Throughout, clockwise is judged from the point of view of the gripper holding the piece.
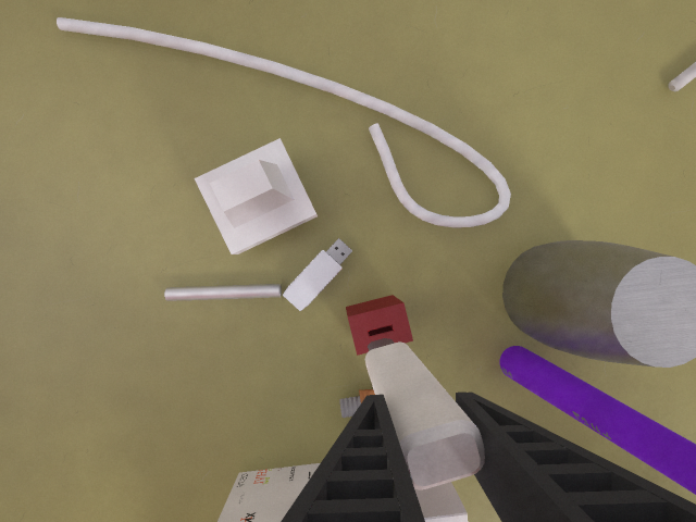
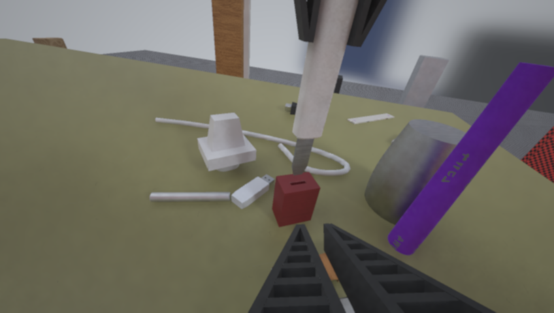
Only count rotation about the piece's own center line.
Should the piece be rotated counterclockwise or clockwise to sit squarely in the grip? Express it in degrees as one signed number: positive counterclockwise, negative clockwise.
-14
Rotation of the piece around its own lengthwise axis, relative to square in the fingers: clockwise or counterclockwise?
counterclockwise
